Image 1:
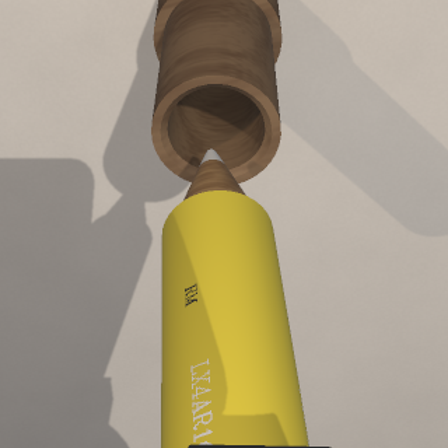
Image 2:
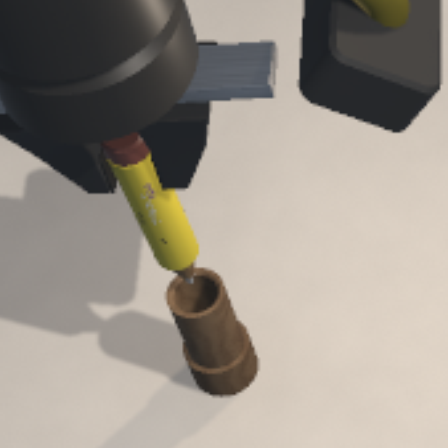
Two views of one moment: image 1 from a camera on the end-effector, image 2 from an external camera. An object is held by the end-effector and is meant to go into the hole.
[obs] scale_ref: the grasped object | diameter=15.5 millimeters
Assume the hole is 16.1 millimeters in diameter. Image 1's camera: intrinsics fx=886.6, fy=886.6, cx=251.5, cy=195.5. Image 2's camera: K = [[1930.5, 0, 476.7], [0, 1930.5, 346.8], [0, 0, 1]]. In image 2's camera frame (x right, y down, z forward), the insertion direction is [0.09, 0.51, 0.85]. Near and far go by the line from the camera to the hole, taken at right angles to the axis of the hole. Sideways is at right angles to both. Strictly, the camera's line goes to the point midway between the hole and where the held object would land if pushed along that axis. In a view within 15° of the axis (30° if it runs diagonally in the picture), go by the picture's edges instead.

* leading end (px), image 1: [211, 153]
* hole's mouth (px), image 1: [216, 133]
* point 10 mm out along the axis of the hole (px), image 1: [215, 166]
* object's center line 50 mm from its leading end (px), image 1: [230, 390]
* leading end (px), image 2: [191, 282]
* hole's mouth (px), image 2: [195, 292]
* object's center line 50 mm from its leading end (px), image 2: [156, 207]
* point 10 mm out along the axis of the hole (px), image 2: [188, 277]
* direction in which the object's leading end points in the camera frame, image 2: [0.10, 0.46, 0.88]
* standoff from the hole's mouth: 6 mm
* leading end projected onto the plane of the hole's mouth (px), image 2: [194, 290]
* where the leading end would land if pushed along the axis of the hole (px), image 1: [211, 134]

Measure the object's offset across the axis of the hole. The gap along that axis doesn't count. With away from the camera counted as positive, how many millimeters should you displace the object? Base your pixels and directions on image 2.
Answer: -1 mm

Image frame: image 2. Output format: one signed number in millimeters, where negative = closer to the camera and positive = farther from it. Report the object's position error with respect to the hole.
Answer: 1

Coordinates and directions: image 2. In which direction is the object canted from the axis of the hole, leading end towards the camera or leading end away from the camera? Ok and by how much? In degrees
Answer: away, 3°
